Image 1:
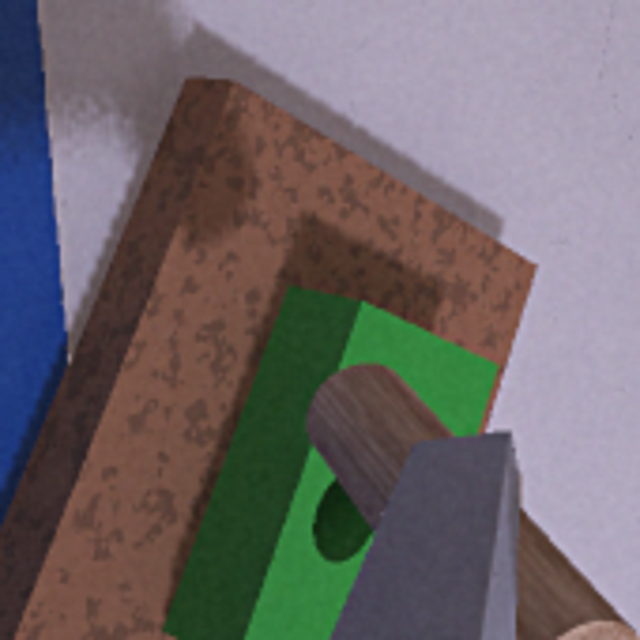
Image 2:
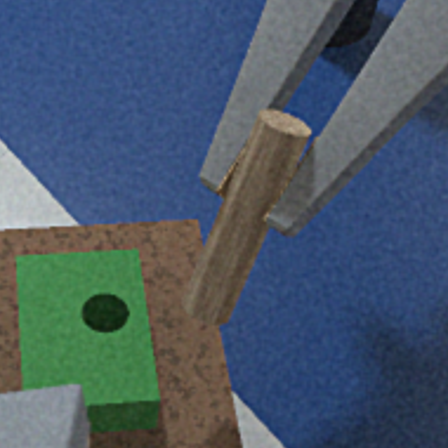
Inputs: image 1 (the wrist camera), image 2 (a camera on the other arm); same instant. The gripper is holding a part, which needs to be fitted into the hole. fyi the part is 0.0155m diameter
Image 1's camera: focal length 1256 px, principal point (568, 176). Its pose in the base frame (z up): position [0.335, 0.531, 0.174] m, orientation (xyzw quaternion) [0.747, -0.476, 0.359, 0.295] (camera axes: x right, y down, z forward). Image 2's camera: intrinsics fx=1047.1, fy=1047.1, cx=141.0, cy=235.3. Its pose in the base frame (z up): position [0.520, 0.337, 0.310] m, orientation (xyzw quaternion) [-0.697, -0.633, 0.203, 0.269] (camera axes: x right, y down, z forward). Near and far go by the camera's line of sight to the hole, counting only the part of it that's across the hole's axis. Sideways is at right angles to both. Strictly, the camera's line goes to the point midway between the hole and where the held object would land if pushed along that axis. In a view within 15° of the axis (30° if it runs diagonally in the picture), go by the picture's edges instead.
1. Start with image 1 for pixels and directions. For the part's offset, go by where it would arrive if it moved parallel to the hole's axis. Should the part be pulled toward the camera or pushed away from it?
pushed

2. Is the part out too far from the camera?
No

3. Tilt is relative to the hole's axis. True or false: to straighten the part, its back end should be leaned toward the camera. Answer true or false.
false

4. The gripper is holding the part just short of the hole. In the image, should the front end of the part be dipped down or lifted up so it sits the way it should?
down

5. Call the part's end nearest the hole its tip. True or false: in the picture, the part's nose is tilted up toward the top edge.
True
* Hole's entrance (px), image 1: (347, 515)
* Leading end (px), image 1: (359, 412)
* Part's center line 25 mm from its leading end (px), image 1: (427, 498)
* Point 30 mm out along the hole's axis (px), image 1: (487, 564)
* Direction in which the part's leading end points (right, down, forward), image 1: [-0.49, -0.28, 0.83]
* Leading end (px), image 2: (205, 309)
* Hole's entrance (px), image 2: (105, 312)
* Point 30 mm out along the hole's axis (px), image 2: (108, 256)
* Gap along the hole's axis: 20.6 mm
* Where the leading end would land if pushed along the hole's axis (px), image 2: (199, 346)
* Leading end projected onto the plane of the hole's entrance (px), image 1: (261, 385)

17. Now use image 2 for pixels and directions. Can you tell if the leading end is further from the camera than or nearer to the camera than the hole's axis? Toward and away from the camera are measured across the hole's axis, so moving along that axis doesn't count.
Nearer

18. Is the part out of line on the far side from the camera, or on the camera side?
On the camera side, 8.8 mm.
